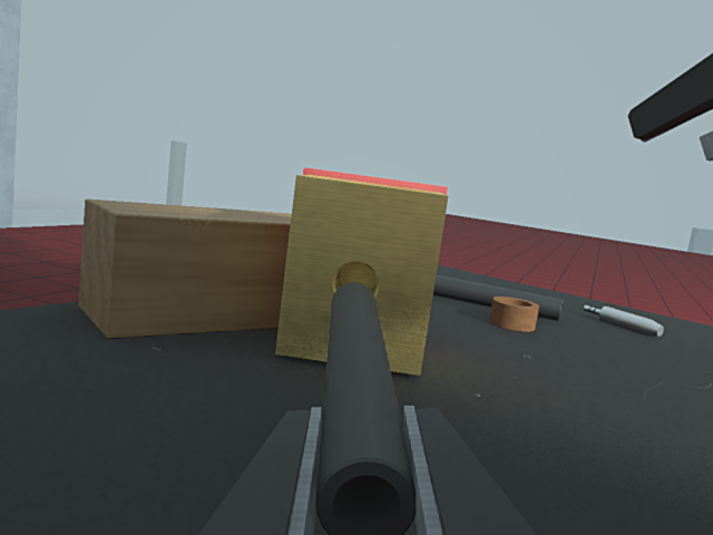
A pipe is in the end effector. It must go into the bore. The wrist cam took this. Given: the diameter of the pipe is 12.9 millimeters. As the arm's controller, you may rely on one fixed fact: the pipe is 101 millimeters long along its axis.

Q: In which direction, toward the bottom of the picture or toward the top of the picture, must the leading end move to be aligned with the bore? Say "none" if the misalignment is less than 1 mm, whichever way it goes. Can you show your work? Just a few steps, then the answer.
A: Leading end at (353, 303), bore at (355, 284)
Gap along the axis ≈ 40.1 mm
Pushed straight in, it lands at (360, 279)
Its miss has a component of 5.0 px toward the top of the picture
Scale that way ≈ 2.76 px/mm
Offset = 5.0 / 2.76 = 1.8 mm
Answer: down

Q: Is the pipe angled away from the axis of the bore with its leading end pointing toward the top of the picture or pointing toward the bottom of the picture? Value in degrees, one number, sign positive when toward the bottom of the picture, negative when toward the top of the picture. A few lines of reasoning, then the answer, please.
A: Leading end at (353, 303)
50 mm back along its center line: (357, 363)
If it were straight, that would be at (339, 355)
The difference has a component of 8.3 px toward the bottom of the picture
At about 4.61 px/mm, that's 8.3 / 4.61 = 1.8 mm
Its rear end leans asin(1.8 / 50) = 2° that way, so its leading end points toward the top of the picture
Answer: -2

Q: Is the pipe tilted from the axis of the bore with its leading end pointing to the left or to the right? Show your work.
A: Leading end at (353, 303)
50 mm back along its center line: (357, 363)
If it were straight, that would be at (339, 355)
The difference has a component of 18.2 px to the right
At about 4.77 px/mm, that's 18.2 / 4.77 = 3.8 mm
Its rear end leans asin(3.8 / 50) = 4° that way, so its leading end points to the left
Answer: left

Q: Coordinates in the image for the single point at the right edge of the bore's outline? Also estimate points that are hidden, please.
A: (376, 284)

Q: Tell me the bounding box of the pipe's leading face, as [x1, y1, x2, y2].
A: [331, 282, 375, 325]

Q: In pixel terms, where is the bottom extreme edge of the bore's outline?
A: (355, 304)

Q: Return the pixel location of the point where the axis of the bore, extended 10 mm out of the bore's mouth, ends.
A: (354, 289)

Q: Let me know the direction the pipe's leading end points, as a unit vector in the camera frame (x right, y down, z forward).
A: [-0.02, -0.19, 0.98]

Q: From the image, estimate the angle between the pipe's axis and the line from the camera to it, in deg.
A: 15
